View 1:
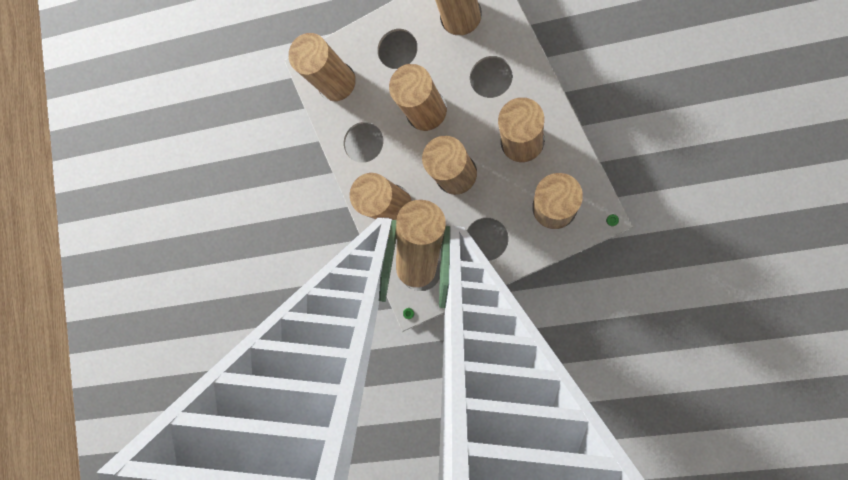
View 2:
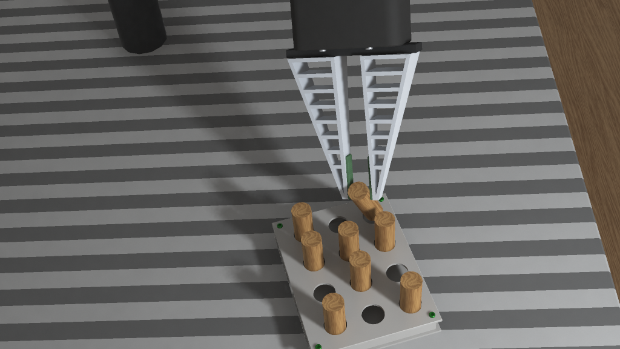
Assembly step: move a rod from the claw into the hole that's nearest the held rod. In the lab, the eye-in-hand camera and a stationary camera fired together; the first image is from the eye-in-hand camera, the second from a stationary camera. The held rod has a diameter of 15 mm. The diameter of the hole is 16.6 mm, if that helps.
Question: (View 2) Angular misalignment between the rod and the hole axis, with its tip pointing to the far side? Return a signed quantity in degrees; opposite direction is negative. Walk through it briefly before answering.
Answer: Tip at (373, 211)
30 mm back along its center line: (362, 197)
If it were straight, that would be at (373, 186)
The difference has a component of 8.8 px to the near side
At about 1.03 px/mm, that's 8.8 / 1.03 = 8.5 mm
Its tail end leans asin(8.5 / 30) = 16° that way, so its tip points to the far side
=> 16
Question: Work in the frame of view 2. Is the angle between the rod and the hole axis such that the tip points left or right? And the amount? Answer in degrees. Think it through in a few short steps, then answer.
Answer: Tip at (373, 211)
30 mm back along its center line: (362, 197)
If it were straight, that would be at (373, 186)
The difference has a component of 10.4 px left
At about 1.34 px/mm, that's 10.4 / 1.34 = 7.8 mm
Its tail end leans asin(7.8 / 30) = 15° that way, so its tip points right
=> right, 15 deg
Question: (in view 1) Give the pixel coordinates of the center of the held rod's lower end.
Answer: (416, 268)
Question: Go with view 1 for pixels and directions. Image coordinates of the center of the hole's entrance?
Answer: (420, 269)
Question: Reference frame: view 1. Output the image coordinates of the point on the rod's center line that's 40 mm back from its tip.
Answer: (420, 226)
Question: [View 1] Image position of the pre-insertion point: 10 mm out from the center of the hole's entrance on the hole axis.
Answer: (415, 269)
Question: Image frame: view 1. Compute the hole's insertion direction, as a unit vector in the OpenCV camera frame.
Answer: [0.19, 0.06, 0.98]
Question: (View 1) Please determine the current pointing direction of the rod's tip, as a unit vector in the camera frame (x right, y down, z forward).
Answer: [-0.05, 0.37, 0.93]
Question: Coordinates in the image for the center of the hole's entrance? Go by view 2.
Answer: (373, 215)
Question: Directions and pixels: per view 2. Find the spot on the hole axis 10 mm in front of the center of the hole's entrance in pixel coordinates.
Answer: (372, 207)
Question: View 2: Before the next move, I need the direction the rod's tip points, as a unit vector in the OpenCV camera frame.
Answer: [0.34, 0.39, 0.86]
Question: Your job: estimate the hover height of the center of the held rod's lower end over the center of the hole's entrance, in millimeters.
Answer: 5.5 mm
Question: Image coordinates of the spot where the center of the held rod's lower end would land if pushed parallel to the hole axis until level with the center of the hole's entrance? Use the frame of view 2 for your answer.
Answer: (373, 216)
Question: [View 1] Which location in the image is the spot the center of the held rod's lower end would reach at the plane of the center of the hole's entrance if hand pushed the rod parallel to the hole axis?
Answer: (418, 268)
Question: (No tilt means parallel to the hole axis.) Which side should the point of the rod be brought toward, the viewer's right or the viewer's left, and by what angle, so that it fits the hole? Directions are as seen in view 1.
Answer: The viewer's right, 13°
